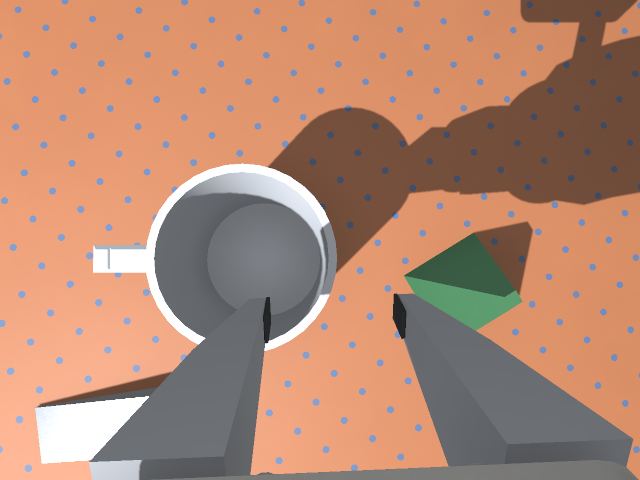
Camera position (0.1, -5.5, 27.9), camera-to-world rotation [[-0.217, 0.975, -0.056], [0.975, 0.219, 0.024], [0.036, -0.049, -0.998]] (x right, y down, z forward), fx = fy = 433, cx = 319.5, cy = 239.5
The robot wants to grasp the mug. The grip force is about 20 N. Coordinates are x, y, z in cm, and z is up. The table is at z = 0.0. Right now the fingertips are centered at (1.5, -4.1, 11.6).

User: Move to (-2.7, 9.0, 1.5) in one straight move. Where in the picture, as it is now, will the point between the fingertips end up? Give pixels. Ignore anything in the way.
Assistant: (541, 268)

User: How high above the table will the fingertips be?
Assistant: 1.5 cm

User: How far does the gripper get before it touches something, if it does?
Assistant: About 2.4 cm

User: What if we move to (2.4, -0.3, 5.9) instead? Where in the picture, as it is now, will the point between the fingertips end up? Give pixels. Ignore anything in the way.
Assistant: (393, 328)

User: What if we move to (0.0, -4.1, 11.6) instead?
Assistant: (340, 268)

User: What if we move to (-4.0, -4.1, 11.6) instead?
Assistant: (363, 164)

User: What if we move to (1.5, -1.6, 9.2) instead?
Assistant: (385, 313)

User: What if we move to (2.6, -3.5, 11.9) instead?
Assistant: (341, 339)

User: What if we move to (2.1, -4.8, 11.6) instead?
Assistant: (310, 318)

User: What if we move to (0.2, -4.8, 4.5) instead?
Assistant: (315, 266)
